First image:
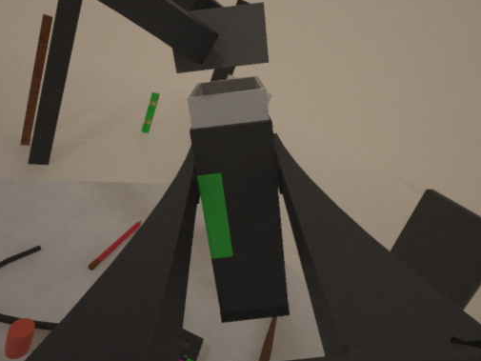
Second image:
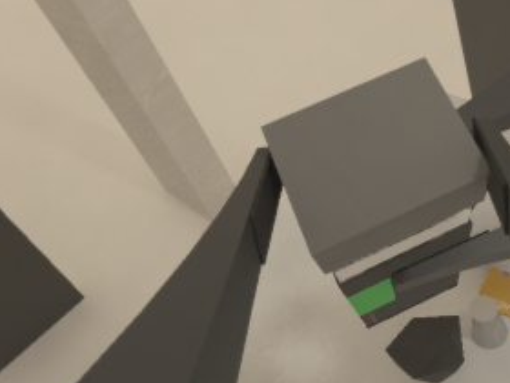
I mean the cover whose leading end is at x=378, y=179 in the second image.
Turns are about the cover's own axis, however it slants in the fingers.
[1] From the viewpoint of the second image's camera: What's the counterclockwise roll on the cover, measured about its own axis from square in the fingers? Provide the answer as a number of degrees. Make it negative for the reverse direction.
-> +18
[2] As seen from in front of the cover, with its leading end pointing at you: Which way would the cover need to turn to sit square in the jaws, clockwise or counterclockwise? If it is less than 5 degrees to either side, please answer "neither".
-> Counterclockwise
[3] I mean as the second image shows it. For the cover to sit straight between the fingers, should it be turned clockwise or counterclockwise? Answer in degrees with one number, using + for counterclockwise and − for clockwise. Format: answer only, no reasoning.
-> -18
